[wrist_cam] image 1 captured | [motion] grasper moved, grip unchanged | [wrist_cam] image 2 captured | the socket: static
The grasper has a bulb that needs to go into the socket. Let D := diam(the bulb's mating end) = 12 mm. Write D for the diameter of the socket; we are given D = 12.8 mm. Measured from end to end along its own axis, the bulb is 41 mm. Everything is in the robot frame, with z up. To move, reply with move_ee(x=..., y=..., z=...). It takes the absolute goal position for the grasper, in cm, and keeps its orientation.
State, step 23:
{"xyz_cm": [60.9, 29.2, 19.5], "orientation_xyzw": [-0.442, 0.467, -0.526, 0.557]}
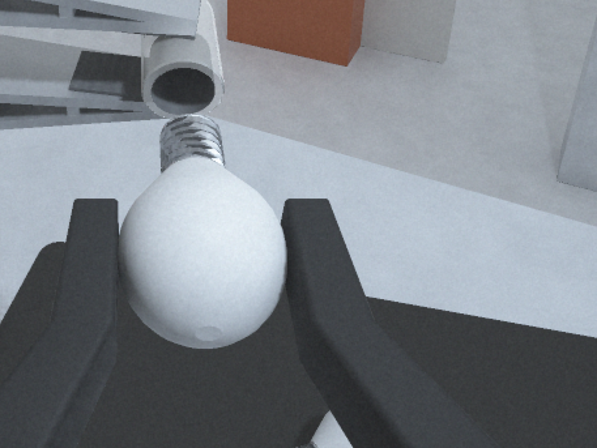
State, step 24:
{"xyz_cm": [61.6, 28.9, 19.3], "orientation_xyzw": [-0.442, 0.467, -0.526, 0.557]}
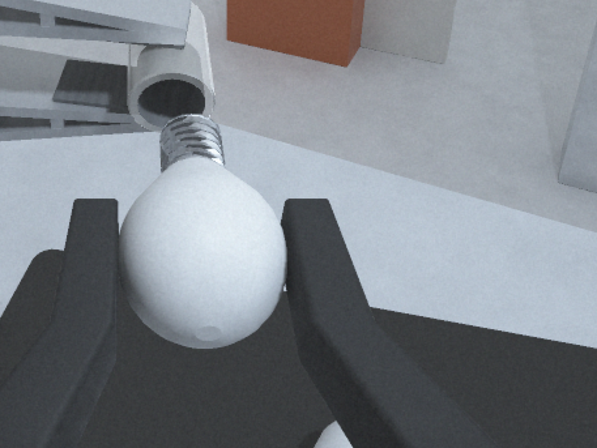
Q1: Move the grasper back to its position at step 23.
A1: move_ee(x=60.9, y=29.2, z=19.5)
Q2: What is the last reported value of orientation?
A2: [-0.442, 0.467, -0.526, 0.557]
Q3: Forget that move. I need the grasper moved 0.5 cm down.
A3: move_ee(x=61.6, y=28.9, z=18.8)
